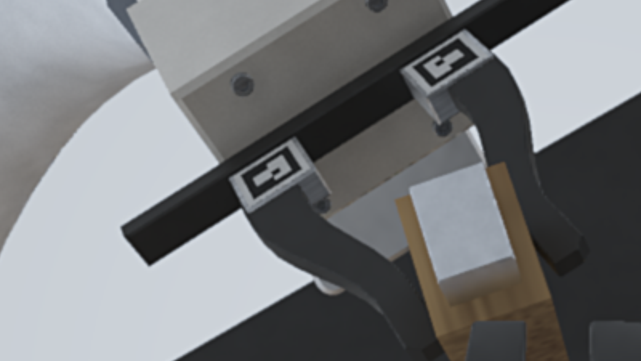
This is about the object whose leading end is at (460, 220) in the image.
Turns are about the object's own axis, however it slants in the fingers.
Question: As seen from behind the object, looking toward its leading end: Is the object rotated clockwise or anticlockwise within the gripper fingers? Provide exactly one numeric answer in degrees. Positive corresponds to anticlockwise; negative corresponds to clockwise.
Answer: 15

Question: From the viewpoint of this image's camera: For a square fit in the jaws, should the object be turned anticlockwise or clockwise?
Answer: anticlockwise
